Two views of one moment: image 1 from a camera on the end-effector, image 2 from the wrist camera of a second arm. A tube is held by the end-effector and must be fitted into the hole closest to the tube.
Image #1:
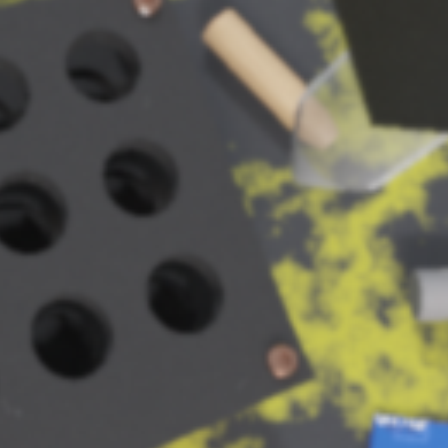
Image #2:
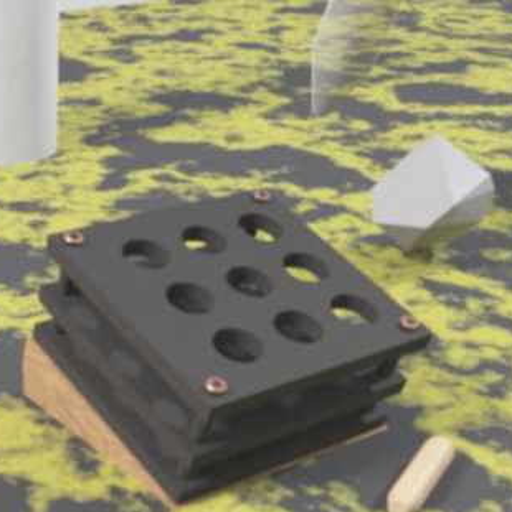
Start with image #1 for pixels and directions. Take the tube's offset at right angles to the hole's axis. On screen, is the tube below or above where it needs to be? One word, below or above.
above
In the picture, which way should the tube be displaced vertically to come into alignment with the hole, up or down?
Down
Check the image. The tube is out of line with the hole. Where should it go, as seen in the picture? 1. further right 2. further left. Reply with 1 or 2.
1
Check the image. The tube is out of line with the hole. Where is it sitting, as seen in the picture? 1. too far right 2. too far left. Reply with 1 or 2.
2
